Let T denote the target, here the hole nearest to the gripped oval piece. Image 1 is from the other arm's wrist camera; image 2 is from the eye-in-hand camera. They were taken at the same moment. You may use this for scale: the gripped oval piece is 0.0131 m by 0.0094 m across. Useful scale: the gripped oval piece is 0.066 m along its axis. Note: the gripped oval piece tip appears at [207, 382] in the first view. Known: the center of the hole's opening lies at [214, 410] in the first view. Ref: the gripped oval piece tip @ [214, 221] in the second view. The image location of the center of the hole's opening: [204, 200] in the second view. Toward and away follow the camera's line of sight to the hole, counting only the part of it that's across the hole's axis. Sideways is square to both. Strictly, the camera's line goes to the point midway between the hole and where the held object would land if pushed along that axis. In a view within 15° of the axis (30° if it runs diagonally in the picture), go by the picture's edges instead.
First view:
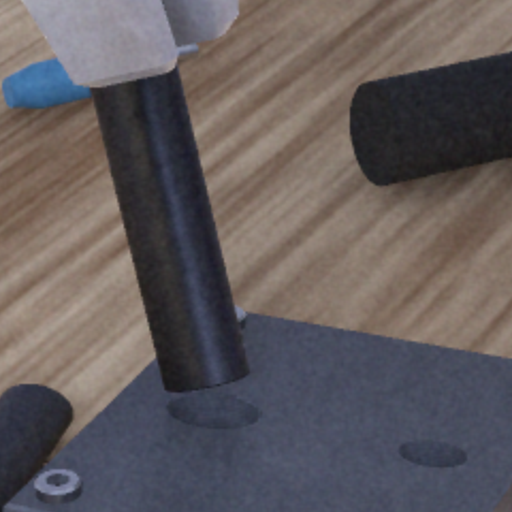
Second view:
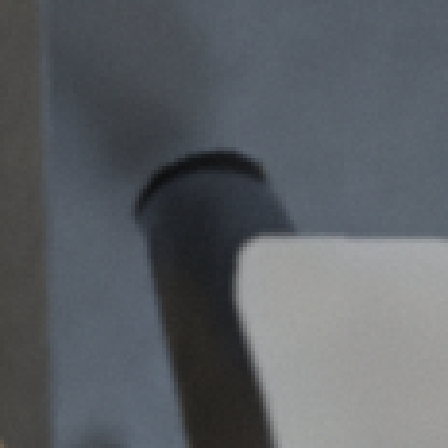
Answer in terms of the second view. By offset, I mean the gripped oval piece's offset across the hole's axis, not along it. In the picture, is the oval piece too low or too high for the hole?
It's too low in the picture.

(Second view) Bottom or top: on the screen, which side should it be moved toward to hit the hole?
top

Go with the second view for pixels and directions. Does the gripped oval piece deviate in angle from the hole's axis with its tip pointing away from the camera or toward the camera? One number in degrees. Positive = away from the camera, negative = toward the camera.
20

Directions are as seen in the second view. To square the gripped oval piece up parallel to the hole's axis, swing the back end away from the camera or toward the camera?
Away

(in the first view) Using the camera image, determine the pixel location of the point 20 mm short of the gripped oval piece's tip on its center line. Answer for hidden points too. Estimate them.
[173, 241]

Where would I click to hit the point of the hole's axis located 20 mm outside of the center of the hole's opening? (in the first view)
[212, 279]

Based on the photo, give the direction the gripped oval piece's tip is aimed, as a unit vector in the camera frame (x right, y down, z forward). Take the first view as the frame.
[0.26, 0.93, 0.27]

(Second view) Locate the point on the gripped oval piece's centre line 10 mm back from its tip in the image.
[225, 253]

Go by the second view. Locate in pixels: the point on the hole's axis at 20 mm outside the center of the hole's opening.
[304, 297]

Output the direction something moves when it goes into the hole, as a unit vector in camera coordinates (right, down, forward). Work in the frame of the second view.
[-0.30, -0.51, 0.80]

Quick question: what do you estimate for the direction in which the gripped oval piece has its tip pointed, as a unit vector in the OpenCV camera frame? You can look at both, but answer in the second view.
[0.03, -0.40, 0.92]

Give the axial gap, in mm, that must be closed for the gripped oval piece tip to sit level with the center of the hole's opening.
4.3 mm

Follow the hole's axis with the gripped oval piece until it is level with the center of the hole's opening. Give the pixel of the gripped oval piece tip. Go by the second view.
[194, 202]

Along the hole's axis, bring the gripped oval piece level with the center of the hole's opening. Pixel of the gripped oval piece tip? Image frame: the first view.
[207, 409]
